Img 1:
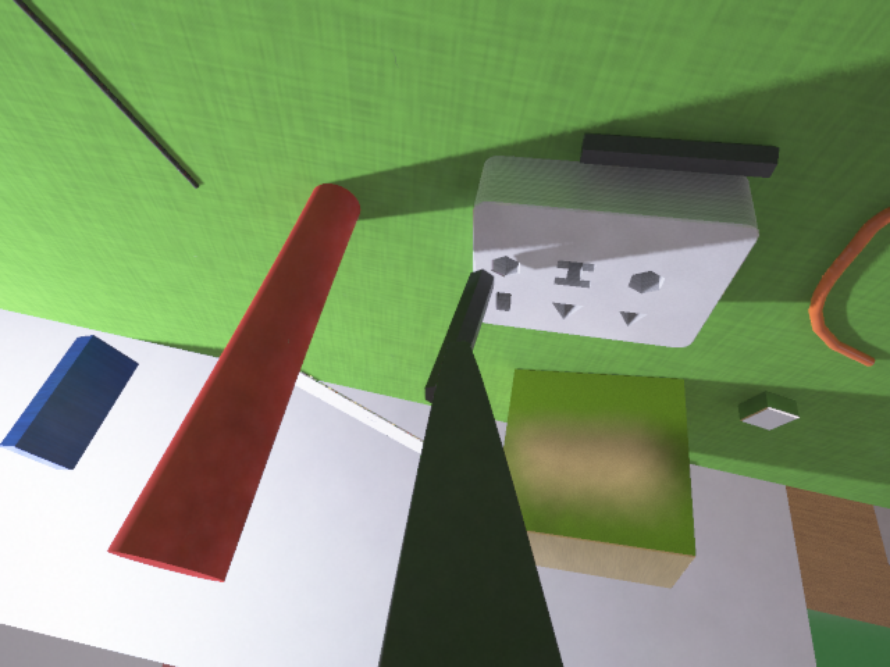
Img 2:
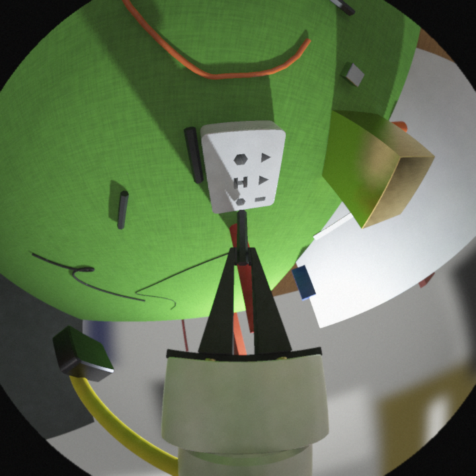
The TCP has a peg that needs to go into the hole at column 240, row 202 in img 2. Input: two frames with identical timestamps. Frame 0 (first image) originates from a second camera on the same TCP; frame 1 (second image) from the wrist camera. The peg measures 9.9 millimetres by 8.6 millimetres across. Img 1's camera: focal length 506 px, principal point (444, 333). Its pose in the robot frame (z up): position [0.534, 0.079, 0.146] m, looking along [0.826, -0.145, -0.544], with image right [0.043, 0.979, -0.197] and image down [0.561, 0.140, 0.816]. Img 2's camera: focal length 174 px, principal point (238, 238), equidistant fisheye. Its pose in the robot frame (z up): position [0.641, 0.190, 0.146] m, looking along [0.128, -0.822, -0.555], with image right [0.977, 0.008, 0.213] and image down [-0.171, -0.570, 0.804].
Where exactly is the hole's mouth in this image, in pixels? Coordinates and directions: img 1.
(505, 266)

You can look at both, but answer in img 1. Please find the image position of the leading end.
(482, 280)

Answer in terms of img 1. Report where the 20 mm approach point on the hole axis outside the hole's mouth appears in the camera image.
(497, 311)

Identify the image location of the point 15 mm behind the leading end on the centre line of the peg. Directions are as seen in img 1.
(472, 306)

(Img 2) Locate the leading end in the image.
(241, 212)

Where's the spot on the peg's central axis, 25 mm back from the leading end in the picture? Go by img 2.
(242, 233)

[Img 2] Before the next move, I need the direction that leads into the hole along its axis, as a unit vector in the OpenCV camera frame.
[-0.21, -0.80, 0.56]

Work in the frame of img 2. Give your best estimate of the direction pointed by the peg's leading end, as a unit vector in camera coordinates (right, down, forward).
[0.00, -0.86, 0.51]

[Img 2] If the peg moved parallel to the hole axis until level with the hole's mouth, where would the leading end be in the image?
(240, 207)

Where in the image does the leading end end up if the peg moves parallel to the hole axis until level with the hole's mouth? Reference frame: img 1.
(485, 264)

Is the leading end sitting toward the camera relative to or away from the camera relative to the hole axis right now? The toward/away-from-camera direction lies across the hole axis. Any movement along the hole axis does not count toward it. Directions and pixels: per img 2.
away

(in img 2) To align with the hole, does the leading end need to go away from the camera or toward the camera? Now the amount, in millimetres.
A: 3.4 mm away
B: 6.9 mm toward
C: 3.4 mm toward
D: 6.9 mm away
B

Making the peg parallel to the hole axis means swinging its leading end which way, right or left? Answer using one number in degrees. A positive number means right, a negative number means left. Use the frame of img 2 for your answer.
-13

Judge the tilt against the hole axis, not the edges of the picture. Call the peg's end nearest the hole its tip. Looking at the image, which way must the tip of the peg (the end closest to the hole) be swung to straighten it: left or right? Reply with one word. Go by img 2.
left

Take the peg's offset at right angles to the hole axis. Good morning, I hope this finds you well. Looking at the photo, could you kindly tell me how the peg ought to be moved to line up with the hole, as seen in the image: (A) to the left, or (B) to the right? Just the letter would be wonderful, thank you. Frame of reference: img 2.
B

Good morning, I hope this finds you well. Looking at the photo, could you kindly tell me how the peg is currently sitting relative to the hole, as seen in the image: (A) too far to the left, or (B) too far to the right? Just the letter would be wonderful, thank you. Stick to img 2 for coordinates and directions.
A

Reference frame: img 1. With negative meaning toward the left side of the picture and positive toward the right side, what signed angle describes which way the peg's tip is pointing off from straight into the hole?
+5°
